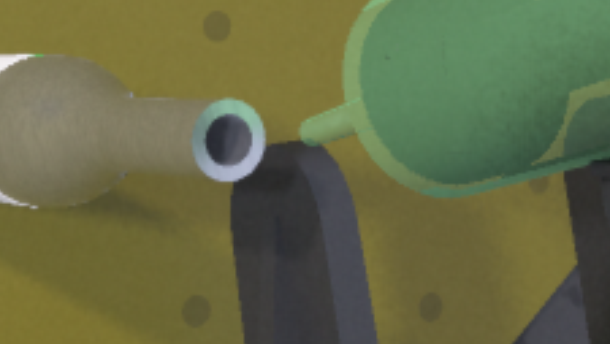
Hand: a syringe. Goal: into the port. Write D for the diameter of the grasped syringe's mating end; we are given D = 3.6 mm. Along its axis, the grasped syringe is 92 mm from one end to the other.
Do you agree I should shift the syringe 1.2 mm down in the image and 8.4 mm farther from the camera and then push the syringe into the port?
Not yet. That move goes the wrong way. Tilt the syringe's rear end 11° down in the image and 3° farther from the camera, pivoting on its leading end. Move the syringe 1.2 mm down in the image and 8.4 mm closer to the camera. Then push it straight in.

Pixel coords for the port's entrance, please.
(228, 140)

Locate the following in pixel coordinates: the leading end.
(312, 132)

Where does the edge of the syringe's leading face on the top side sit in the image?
(311, 118)

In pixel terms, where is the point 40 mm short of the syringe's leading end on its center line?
(540, 50)

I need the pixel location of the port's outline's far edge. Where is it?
(252, 141)

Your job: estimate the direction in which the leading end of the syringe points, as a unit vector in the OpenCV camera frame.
[-0.57, 0.26, 0.78]

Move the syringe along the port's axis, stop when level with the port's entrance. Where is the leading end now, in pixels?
(303, 132)
